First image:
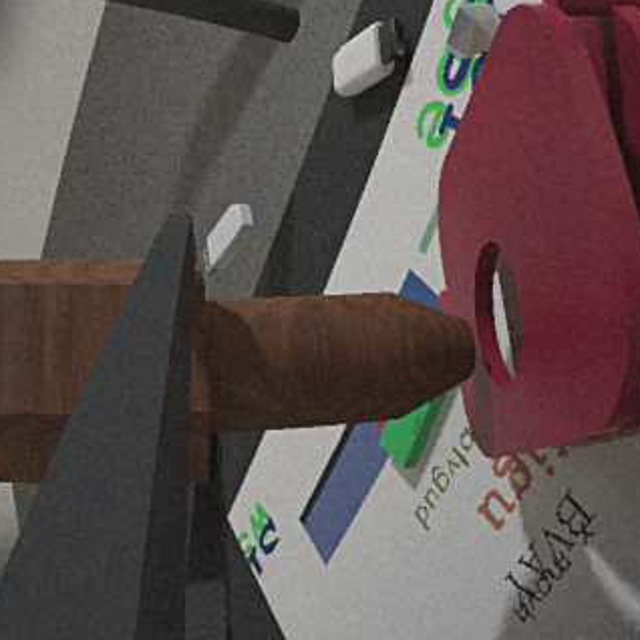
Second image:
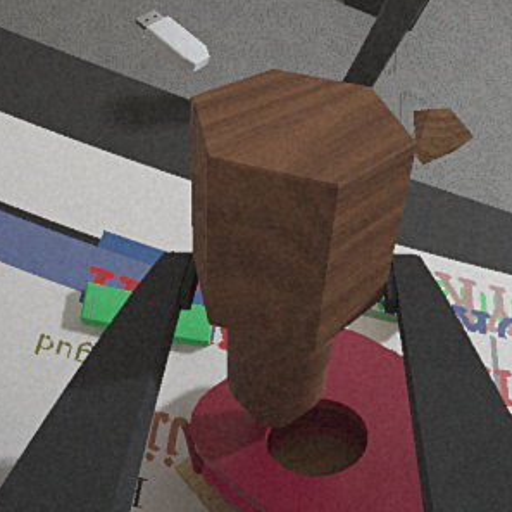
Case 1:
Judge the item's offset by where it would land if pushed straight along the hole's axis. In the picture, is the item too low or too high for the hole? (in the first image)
It's too low in the picture.

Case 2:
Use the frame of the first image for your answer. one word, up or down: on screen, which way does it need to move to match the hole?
up

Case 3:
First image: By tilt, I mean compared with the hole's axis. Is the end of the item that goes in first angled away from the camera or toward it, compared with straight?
away

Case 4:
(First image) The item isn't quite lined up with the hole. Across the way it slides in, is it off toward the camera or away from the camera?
away

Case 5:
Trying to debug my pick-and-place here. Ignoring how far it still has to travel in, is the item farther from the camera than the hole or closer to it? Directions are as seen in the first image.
Farther
